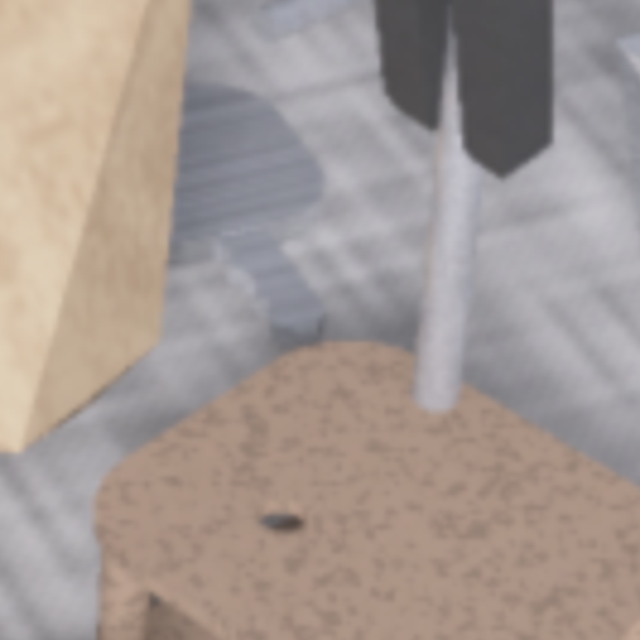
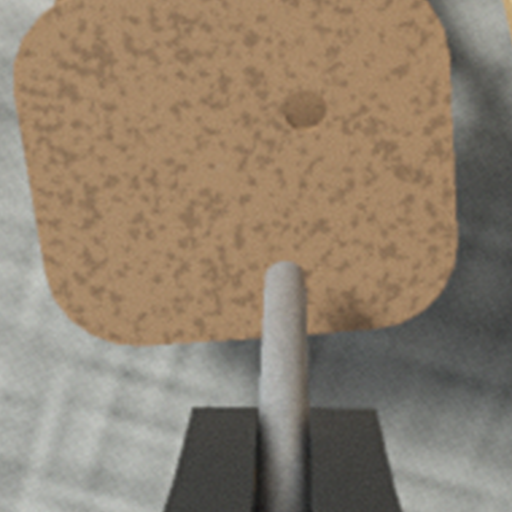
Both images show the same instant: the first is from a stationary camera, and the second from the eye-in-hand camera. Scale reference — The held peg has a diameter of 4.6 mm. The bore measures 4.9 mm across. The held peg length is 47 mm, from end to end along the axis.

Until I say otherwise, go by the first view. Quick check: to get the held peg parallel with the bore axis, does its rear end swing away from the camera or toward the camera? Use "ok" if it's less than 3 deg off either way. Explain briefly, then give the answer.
If it were straight, the held peg would be seen about 51° from end-on
It's seen about 51° from end-on
Its rear end leans 51 - 51 = 0°
Final answer: ok
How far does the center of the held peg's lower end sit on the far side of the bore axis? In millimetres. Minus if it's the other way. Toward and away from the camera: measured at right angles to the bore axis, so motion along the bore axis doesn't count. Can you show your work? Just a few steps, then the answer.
The first view: leading end at (435, 396), bore at (282, 515)
The second view: leading end at (285, 279), bore at (306, 111)
Let g be the gap along the axis, d the offset away from the first view's camera, and s the offset to the right in the first view
s ≈ 13.4 mm
In the first view it looks 12.5 mm out along the axis: 0.76 g + 0.65 d - 0.01 s = 12.5
In the second view it looks -2.9 mm across the axis (right is positive): 0.65 d - 0.76 s = -2.9
Solving: g = 7.0 mm, d = 11.2 mm
Final answer: 11.2
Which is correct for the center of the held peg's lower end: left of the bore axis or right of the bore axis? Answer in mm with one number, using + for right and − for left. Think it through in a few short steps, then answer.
Leading end at (435, 396), bore at (282, 515)
Gap along the axis ≈ 7.1 mm
Pushed straight in, it lands at (429, 452)
Its miss has a component of 140.5 px right
Scale that way ≈ 10.47 px/mm
Offset = 140.5 / 10.47 = 13.4 mm
Final answer: 13.4
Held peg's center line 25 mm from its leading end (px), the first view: (457, 186)
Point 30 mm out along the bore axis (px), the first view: (302, 264)
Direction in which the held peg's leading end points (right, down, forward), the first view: [-0.09, 0.79, 0.61]
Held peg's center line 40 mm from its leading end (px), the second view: (283, 484)
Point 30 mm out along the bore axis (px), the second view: (309, 212)
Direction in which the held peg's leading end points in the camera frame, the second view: [0.01, -0.38, 0.93]
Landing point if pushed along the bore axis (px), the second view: (286, 253)
